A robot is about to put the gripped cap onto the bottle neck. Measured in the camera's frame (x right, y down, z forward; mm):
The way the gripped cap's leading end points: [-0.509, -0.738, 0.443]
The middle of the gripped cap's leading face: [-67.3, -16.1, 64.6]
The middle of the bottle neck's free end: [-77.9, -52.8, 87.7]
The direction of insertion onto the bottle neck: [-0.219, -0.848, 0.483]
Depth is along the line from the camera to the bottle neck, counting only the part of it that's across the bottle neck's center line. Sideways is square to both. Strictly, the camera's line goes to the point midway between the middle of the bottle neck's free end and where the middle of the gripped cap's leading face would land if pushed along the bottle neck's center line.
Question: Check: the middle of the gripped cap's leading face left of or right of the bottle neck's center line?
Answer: left
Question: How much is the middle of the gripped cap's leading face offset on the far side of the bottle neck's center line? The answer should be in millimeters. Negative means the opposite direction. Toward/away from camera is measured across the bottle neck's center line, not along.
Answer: -1.9
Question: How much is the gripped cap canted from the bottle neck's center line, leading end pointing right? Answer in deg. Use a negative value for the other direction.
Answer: -11
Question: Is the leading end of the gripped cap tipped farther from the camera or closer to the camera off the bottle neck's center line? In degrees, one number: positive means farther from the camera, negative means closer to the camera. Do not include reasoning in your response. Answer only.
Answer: 14
